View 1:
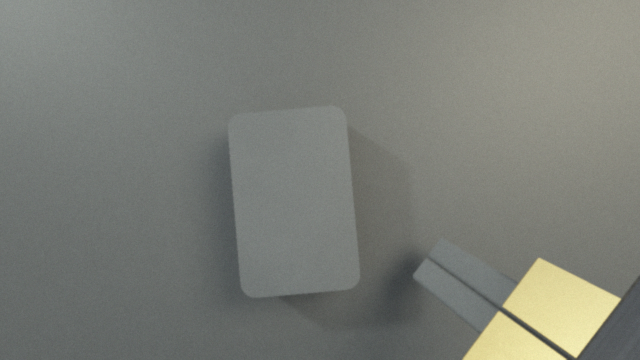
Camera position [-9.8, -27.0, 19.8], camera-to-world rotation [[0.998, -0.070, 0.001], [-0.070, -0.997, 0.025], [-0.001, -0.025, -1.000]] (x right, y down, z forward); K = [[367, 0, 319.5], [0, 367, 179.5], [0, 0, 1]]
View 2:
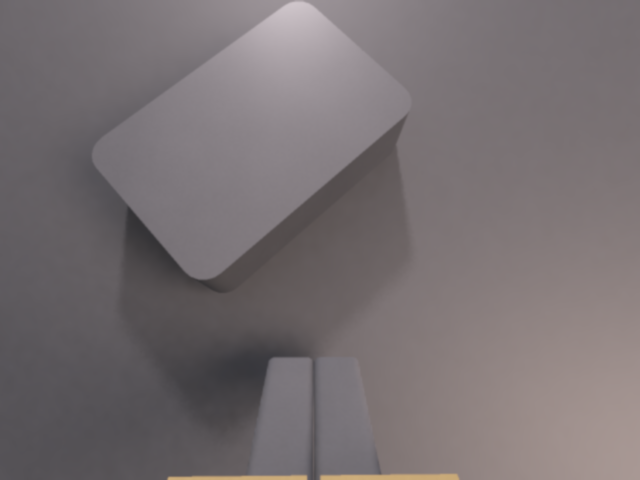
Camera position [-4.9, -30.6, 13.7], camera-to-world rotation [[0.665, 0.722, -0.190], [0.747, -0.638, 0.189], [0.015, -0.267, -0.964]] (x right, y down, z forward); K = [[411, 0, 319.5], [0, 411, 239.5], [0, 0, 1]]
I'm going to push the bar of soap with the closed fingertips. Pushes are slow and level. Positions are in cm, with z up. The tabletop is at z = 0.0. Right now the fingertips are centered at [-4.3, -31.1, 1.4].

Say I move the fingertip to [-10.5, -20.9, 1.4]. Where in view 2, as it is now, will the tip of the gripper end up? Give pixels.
[413, 43]

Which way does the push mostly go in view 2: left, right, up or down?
up

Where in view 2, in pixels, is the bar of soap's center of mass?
[261, 146]

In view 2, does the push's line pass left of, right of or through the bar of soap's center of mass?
Right of it

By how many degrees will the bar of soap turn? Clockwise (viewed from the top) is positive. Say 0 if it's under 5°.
-21

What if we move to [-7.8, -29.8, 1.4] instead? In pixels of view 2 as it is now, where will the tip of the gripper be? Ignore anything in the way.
[271, 261]
